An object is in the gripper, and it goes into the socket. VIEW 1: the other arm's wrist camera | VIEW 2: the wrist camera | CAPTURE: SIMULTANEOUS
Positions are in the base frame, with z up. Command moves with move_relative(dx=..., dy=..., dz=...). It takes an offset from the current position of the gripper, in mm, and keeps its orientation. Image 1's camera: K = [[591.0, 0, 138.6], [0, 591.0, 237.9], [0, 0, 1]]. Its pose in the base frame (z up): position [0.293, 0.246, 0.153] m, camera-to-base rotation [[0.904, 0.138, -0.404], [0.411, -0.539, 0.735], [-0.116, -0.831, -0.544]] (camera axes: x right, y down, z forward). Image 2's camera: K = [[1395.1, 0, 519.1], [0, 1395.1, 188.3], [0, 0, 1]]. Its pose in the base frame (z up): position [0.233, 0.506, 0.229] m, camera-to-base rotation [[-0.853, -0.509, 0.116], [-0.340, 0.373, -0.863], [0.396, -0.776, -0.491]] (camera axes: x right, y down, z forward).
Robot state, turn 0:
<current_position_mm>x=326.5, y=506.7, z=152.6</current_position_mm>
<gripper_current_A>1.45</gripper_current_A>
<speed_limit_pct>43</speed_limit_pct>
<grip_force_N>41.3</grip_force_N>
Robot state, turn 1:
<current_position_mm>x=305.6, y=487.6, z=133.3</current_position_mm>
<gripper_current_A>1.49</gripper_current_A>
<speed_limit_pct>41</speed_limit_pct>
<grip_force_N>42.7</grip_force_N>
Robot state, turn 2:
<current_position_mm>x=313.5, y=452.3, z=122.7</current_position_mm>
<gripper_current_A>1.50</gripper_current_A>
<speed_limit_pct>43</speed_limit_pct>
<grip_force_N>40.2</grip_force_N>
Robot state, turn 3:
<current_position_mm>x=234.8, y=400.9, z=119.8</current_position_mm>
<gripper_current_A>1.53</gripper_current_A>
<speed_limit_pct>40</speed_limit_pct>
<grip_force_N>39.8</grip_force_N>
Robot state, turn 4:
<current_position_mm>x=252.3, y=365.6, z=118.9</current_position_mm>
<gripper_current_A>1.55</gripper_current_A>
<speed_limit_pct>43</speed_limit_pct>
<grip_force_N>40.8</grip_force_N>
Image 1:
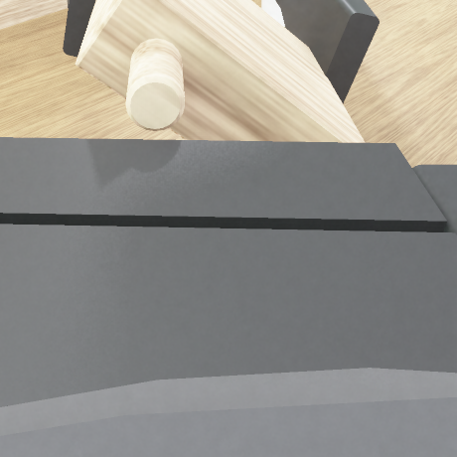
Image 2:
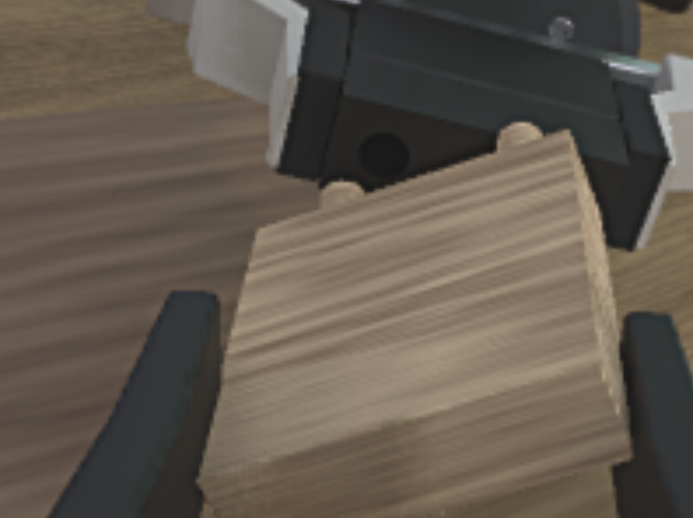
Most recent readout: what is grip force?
40.8 N
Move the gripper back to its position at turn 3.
move_relative(dx=-17.5, dy=35.3, dz=0.9)
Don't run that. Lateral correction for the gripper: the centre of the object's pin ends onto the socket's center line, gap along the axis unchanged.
move_relative(dx=-7.2, dy=-2.9, dz=-1.2)
